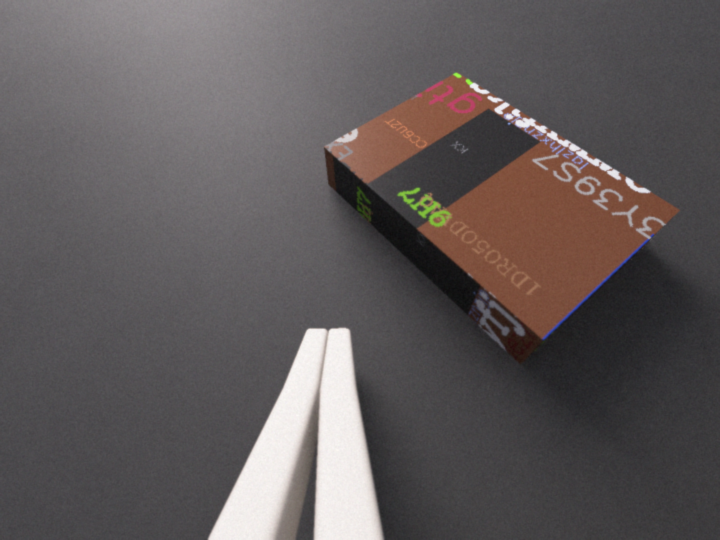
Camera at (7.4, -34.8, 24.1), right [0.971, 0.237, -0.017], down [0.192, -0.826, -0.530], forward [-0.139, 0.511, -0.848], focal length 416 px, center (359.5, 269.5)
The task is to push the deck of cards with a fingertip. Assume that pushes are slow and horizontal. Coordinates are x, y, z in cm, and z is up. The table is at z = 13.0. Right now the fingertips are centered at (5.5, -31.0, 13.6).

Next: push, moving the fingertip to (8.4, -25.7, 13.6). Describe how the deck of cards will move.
It slides along with almost no turn.

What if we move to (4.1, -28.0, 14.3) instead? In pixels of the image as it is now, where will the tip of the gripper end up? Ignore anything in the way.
(310, 234)

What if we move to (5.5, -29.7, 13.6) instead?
(341, 306)

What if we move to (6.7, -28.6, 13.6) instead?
(391, 283)

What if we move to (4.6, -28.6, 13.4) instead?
(322, 272)
